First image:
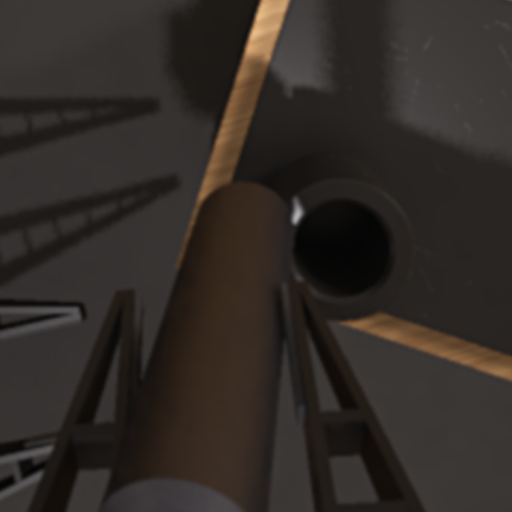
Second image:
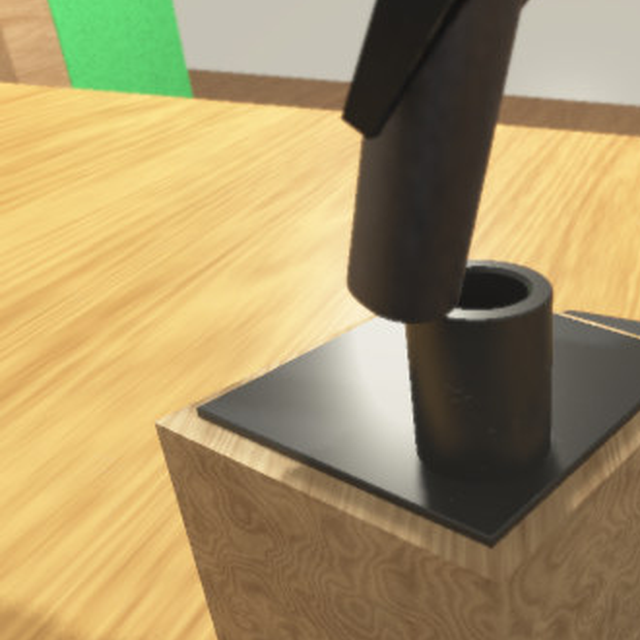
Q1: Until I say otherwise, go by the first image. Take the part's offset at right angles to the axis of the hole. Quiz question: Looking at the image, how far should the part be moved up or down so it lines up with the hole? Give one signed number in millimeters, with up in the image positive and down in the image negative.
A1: -7.0 mm
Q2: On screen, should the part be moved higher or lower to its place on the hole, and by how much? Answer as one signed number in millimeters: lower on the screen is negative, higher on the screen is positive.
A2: -7.0 mm
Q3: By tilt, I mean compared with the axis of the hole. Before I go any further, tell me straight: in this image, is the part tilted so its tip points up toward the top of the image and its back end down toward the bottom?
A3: Yes
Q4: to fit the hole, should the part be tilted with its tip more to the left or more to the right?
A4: left
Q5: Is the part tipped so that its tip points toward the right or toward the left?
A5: Its tip points toward the right.
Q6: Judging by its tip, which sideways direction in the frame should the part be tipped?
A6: Left
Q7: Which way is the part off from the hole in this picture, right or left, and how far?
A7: Left, 19.3 mm
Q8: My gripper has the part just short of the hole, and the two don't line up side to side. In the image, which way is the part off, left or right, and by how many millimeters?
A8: Left, 19.3 mm
